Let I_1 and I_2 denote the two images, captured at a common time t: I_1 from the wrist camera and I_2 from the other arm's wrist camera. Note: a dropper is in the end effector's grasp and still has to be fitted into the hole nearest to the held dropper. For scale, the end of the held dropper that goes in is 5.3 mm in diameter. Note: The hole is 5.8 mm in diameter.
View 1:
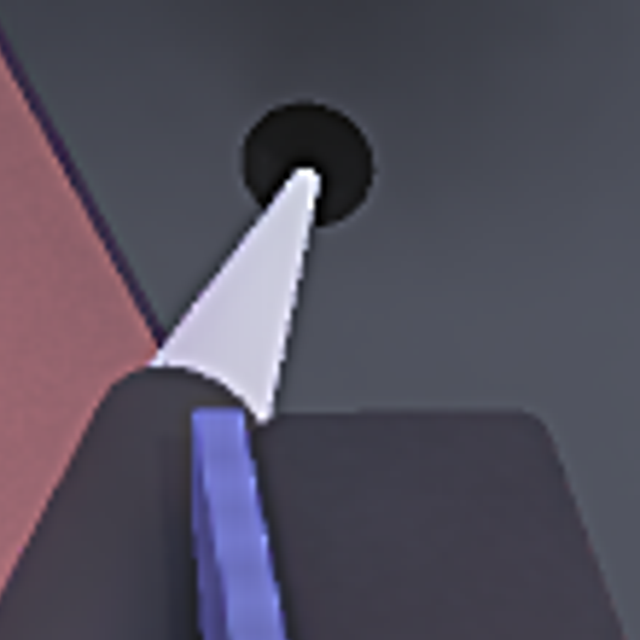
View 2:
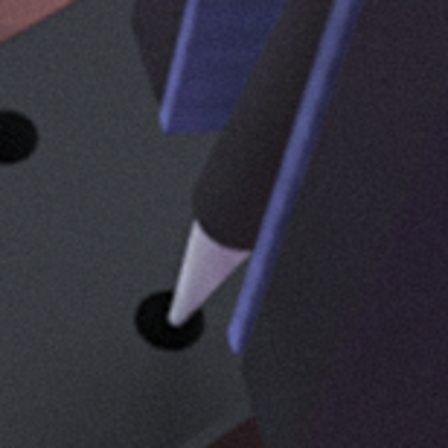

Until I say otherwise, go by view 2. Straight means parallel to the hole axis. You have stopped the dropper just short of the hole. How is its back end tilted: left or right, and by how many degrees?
Right, 7°

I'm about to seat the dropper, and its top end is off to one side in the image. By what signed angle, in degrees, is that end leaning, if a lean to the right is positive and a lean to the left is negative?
7°

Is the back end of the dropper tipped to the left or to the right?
right

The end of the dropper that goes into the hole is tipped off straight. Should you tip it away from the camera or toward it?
toward

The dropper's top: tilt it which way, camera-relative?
Away from the camera.
